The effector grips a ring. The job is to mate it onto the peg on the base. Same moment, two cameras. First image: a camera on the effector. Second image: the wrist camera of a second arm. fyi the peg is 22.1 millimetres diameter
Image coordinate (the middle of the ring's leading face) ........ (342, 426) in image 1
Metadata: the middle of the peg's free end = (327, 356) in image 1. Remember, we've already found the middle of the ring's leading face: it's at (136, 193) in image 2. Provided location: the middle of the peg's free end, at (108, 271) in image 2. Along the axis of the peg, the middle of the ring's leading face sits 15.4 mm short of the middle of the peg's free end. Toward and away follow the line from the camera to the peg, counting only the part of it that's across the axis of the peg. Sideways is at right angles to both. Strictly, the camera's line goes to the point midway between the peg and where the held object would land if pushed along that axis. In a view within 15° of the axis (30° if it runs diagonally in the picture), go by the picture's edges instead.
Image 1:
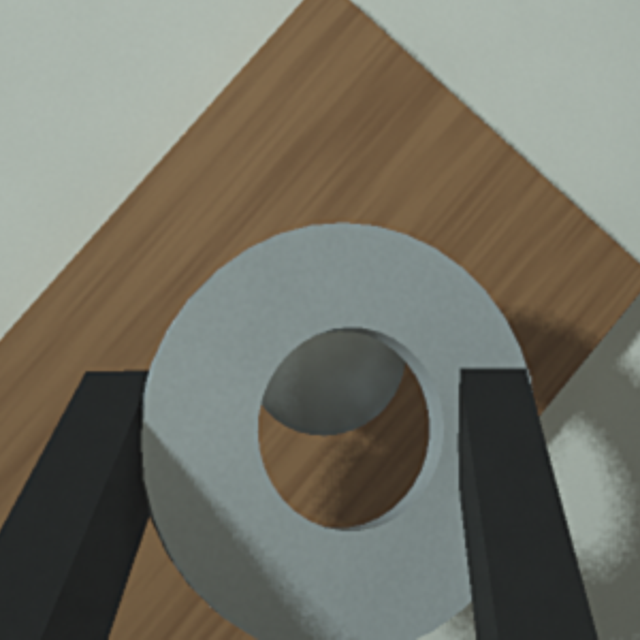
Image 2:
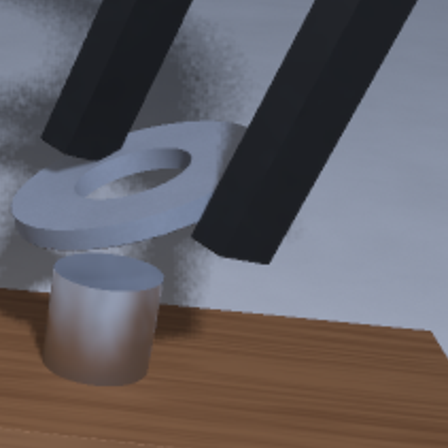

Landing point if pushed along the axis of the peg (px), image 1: (328, 390)
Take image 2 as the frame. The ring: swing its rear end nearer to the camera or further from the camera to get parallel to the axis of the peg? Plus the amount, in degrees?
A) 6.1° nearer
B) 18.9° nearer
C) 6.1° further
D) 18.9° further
C
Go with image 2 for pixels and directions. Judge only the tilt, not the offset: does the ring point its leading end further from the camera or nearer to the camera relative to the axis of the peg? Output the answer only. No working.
Further
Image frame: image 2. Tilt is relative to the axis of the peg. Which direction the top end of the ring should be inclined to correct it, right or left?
It should be inclined to the right.
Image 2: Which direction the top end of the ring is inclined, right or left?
It is inclined to the left.
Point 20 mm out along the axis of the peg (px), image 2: (123, 173)
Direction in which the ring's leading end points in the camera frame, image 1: [-0.34, 0.29, 0.89]
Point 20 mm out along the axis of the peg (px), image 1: (345, 400)
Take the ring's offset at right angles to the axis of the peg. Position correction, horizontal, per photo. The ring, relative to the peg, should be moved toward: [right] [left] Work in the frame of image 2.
Left
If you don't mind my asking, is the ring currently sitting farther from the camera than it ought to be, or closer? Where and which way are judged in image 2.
farther
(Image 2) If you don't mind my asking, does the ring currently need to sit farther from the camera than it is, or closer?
closer
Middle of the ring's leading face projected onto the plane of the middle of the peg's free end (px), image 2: (125, 267)
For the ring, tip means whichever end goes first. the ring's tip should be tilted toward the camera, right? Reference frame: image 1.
yes
